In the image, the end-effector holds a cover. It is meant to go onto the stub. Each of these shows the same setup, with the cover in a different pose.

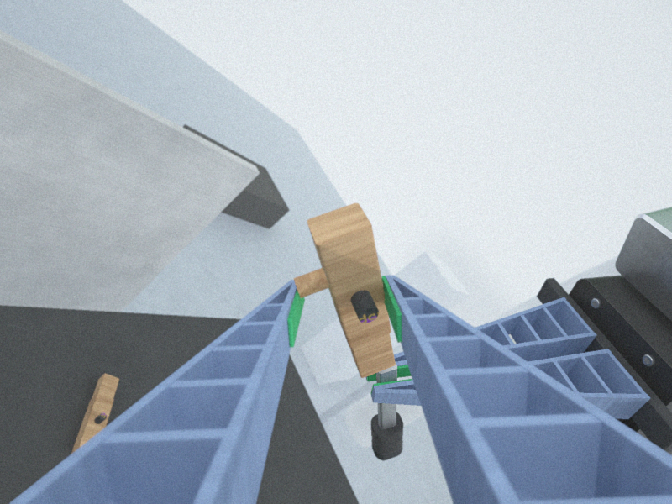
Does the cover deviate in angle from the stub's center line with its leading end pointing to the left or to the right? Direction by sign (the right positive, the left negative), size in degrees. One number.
6
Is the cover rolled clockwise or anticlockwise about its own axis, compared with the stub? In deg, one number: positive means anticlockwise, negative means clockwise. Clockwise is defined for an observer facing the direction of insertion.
-1
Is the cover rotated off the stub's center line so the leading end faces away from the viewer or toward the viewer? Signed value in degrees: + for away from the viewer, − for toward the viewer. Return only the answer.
1
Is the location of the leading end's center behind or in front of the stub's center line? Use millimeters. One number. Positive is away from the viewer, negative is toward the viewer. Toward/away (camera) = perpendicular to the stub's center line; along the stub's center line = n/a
-2
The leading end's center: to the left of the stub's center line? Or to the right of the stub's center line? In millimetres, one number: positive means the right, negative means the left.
-5
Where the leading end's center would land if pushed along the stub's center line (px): [374, 370]
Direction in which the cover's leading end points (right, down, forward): [0.20, 0.71, 0.68]

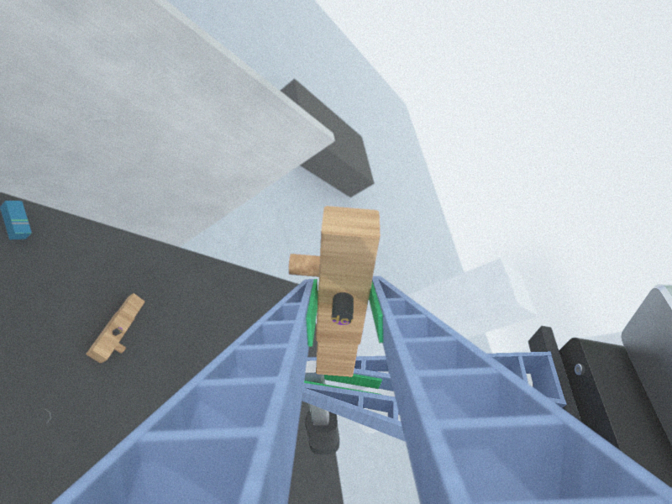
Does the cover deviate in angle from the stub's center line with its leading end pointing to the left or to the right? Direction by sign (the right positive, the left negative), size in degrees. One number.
-6
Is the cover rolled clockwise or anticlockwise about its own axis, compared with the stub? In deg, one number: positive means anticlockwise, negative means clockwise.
-3
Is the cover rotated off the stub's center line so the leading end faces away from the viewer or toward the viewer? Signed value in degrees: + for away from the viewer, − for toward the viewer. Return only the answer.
-1
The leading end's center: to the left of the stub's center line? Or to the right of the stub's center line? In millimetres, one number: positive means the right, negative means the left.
9
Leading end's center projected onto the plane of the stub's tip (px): [335, 364]
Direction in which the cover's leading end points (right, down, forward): [-0.06, 0.73, 0.68]

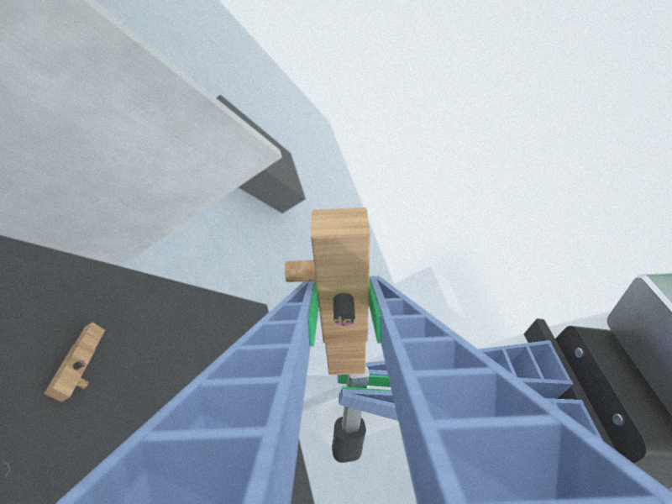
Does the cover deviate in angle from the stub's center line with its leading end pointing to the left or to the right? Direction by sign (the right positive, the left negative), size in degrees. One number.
5
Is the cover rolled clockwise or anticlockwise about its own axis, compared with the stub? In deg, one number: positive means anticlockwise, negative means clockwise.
-7
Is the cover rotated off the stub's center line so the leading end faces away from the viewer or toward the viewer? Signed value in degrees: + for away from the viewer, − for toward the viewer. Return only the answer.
2
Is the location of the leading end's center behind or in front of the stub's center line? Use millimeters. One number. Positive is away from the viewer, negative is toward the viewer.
-2
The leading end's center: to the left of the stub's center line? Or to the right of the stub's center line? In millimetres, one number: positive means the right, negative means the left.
-6
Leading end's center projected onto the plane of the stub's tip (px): [345, 373]
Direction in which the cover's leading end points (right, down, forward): [0.04, 0.72, 0.69]

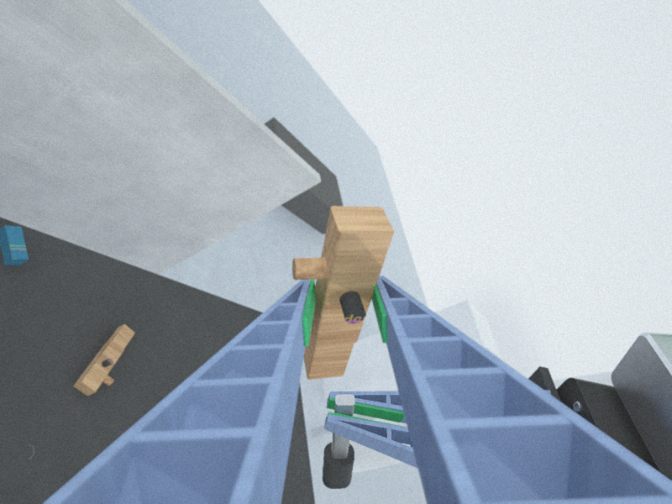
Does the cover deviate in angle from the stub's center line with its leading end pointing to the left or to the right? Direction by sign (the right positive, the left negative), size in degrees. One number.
-7
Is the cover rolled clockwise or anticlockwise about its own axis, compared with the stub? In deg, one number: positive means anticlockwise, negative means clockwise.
11
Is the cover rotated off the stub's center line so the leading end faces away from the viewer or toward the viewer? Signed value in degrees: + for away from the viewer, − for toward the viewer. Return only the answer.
0
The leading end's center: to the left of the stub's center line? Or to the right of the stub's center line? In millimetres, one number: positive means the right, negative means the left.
-10
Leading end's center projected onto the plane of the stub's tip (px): [321, 398]
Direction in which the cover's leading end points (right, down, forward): [-0.17, 0.75, 0.64]
